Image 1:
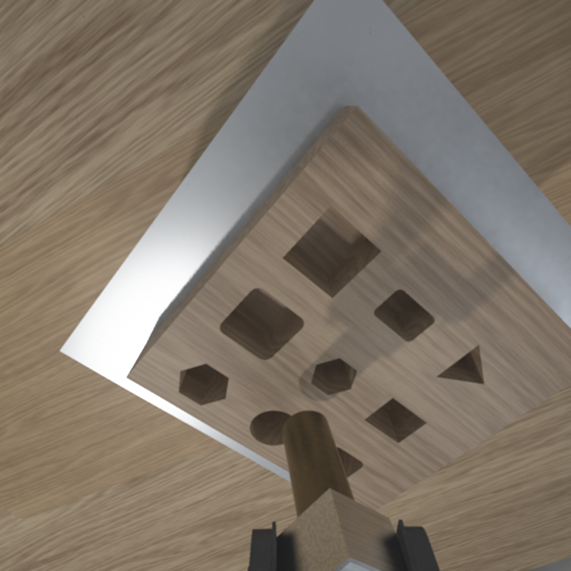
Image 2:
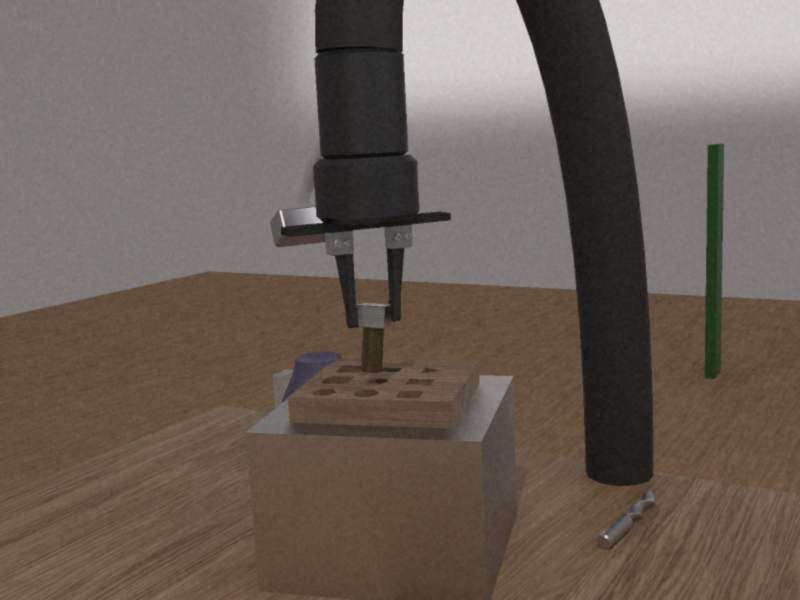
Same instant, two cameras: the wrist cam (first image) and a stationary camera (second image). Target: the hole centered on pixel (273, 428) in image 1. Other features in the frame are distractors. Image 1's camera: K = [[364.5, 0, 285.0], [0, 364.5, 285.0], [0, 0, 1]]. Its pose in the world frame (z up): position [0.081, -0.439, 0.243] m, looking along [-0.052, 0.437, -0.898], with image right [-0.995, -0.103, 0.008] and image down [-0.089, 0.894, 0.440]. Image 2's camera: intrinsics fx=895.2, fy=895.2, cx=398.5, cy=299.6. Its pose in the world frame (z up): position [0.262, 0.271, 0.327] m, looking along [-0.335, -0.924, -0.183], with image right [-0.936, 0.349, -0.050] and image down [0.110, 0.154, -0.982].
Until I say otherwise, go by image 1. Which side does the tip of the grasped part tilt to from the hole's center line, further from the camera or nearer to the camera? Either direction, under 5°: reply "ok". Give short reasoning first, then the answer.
If it were straight, the grasped part would be seen about 48° from end-on
It's seen about 46° from end-on
Its tail end leans 48 - 46 = 2° nearer to the camera, so its tip points further from the camera
Answer: ok
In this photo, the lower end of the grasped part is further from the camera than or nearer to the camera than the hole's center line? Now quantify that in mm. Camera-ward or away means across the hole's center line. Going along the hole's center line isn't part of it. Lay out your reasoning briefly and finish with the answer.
Image 1: tip at (305, 429), hole at (273, 428)
Image 2: tip at (371, 371), hole at (366, 393)
Let g be the gap along the axis, d the offset away from image 1's camera, and s the offset to the right in image 1
s ≈ 11.2 mm
In image 1 it looks 0.0 mm out along the axis: 0.74 g + 0.67 d - 0.03 s = 0.0
In image 2 it looks 16.2 mm out along the axis: 0.96 g - 0.26 d + 0.12 s = 16.2
Solving: g = 12.0 mm, d = -12.8 mm
Answer: 12.8 mm nearer
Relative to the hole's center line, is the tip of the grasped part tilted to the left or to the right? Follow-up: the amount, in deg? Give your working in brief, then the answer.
Tip at (305, 429)
30 mm back along its center line: (327, 515)
If it were straight, that would be at (311, 520)
The difference has a component of 15.7 px to the right
At about 3.83 px/mm, that's 15.7 / 3.83 = 4.1 mm
Its tail end leans asin(4.1 / 30) = 8° that way, so its tip points to the left
Answer: 8° left
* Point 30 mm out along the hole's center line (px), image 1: (271, 506)
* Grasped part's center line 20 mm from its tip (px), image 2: (372, 344)
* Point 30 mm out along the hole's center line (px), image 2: (363, 353)
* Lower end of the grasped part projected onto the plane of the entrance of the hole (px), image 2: (372, 386)
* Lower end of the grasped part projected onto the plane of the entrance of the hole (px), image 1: (303, 402)
